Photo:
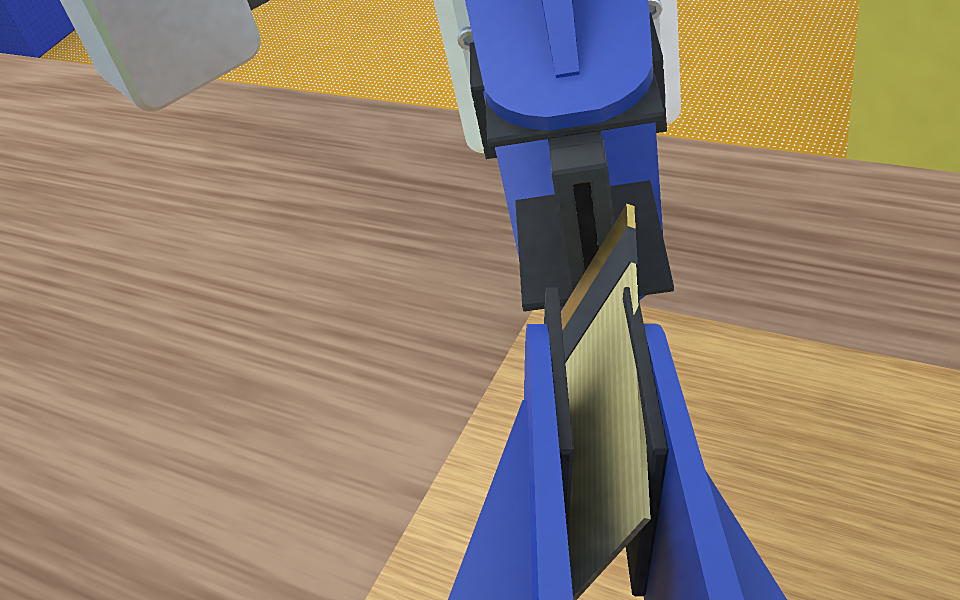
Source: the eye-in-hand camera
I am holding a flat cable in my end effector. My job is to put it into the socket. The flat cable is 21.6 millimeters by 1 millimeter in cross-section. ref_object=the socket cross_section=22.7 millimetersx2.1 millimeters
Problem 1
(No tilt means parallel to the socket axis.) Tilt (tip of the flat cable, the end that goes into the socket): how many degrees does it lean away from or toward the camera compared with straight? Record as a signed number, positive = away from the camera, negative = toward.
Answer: -4°
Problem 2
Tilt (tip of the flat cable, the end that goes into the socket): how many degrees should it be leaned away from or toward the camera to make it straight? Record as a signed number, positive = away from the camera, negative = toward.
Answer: 4°
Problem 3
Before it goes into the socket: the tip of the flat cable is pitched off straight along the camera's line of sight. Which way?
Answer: Toward the lens
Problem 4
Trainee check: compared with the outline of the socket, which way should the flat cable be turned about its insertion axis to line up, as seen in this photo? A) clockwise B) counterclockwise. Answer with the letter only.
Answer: B
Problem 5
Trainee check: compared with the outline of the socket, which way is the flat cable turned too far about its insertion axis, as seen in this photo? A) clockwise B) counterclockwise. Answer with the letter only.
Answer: A
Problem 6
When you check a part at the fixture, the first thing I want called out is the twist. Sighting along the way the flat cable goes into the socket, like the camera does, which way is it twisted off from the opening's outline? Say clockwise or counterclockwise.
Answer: clockwise
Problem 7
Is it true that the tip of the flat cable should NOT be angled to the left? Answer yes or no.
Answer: no
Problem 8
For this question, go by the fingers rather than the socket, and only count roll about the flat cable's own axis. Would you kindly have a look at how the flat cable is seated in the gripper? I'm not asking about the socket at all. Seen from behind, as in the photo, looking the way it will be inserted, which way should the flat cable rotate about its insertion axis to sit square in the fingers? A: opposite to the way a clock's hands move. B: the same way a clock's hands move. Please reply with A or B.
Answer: A
